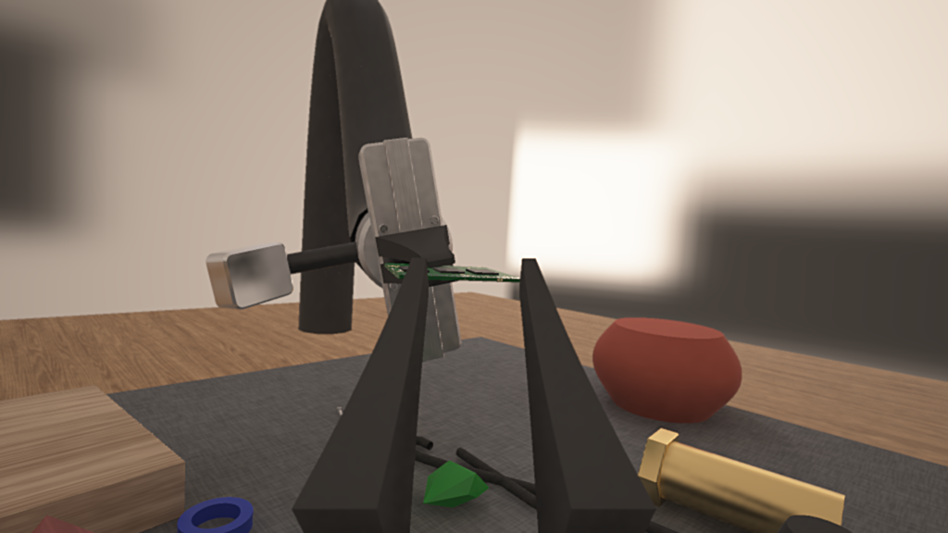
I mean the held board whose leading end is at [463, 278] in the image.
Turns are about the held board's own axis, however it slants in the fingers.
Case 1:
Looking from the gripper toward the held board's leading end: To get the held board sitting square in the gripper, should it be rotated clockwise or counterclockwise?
clockwise
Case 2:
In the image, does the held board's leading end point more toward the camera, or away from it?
toward
